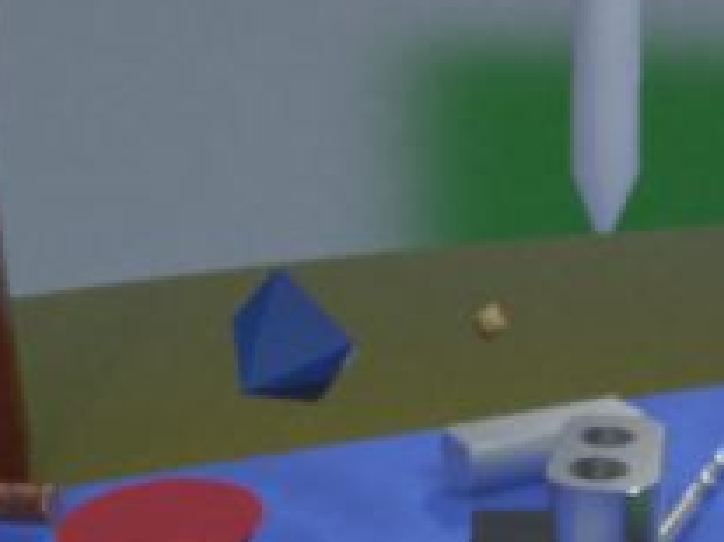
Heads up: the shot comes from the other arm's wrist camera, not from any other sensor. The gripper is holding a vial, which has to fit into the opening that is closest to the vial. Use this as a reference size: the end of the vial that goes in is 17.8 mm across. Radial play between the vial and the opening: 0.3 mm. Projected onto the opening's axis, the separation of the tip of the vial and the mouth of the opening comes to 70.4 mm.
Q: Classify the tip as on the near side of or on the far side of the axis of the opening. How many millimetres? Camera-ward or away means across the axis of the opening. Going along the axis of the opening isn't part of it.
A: Hard to tell from this view: somewhere between 7.0 mm to the near side and 5.0 mm to the far side. A closer look or another angle would help.
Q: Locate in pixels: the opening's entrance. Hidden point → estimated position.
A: (598, 468)
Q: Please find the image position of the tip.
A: (603, 231)
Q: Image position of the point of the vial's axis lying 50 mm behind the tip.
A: (606, 49)
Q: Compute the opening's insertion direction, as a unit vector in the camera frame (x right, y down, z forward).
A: [0.00, 0.93, 0.37]
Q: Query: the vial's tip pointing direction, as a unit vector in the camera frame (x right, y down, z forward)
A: [0.00, 0.93, 0.37]
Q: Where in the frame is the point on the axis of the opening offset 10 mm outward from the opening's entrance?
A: (599, 436)
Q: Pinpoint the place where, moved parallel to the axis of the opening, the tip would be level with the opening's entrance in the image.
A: (598, 468)
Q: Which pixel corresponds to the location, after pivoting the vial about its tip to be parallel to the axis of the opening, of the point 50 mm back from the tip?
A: (605, 49)
